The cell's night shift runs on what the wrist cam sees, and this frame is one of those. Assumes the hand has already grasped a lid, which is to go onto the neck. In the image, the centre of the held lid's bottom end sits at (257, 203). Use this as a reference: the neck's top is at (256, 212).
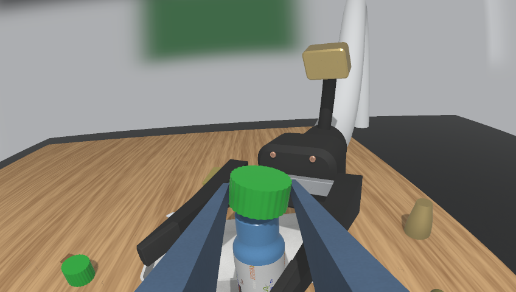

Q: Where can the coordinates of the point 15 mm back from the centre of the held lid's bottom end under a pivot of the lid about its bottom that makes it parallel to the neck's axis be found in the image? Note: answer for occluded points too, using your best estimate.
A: (256, 177)
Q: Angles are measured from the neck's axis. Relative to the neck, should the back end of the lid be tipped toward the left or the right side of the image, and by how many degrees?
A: Toward the left side, 9 degrees
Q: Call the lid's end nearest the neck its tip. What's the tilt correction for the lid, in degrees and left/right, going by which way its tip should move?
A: 9° right
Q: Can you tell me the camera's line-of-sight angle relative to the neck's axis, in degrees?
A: 59 degrees
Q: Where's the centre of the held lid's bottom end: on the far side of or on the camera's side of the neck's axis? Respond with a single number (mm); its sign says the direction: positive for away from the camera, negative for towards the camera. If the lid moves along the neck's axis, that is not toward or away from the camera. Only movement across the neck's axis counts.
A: -0.7
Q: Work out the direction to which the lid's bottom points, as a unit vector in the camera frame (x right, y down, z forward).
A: [-0.11, 0.95, 0.30]
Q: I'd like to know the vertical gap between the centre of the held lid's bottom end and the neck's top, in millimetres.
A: 6.1 mm
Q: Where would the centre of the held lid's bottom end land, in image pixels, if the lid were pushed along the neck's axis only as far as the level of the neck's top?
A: (258, 213)
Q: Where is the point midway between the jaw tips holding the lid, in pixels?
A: (259, 185)
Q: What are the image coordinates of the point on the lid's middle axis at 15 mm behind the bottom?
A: (261, 177)
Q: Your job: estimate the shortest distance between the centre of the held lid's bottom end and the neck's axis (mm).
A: 1.1 mm
